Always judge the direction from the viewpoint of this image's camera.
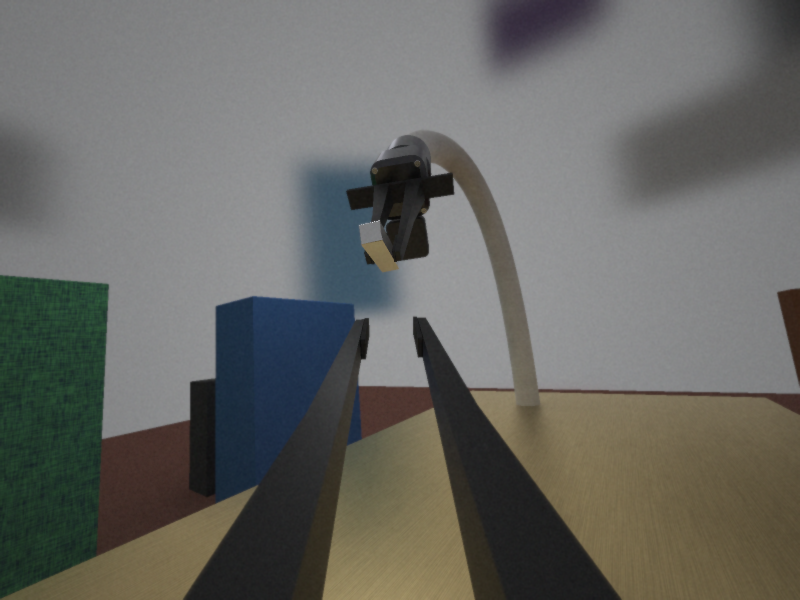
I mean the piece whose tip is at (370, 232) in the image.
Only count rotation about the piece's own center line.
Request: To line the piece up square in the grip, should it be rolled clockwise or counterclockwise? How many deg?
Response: 5° clockwise
